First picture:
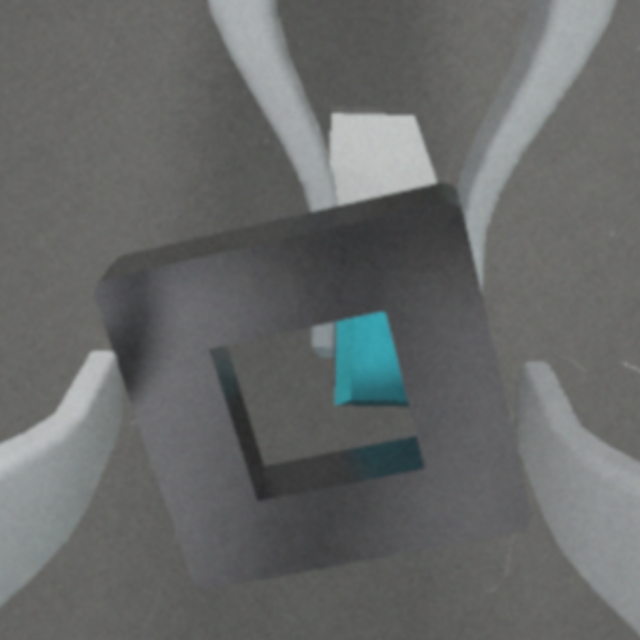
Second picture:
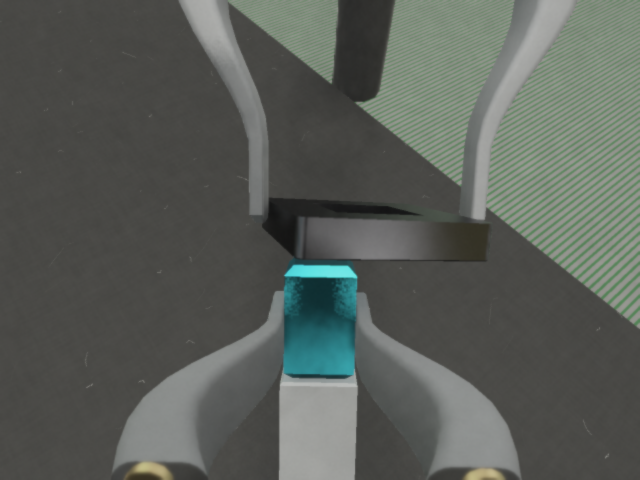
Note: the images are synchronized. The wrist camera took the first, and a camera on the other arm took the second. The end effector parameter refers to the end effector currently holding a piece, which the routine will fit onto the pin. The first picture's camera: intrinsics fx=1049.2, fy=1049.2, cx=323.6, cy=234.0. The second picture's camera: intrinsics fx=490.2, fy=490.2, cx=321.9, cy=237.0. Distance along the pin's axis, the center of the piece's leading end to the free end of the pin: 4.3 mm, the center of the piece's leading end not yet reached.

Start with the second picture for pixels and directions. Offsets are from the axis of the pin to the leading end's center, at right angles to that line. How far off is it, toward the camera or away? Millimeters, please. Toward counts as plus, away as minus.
-1.3 mm
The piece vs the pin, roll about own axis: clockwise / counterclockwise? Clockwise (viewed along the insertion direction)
counterclockwise
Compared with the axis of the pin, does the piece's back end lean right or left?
right
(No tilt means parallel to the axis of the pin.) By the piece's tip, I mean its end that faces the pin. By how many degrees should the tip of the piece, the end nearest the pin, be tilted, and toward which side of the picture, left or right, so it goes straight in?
2.7° to the right
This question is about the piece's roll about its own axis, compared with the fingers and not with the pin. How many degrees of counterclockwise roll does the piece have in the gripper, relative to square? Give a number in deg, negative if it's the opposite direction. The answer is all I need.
15.8
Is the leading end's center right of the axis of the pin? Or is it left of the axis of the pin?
right
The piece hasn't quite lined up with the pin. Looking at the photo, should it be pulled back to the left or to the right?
It should be pulled back to the left.
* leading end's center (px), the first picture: (322, 378)
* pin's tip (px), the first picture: (400, 357)
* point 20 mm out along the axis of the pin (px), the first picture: (412, 439)
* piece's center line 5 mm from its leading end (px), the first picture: (320, 397)
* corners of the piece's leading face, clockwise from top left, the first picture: (106, 258), (455, 177), (526, 491), (207, 552)
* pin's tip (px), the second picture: (321, 260)
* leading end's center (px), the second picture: (362, 242)
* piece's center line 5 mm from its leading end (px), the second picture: (364, 221)
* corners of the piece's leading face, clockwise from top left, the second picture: (260, 227), (405, 231), (492, 262), (295, 260)
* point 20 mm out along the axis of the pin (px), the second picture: (322, 174)
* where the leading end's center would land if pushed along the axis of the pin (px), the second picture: (362, 260)
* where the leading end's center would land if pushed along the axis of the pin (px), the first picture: (322, 362)
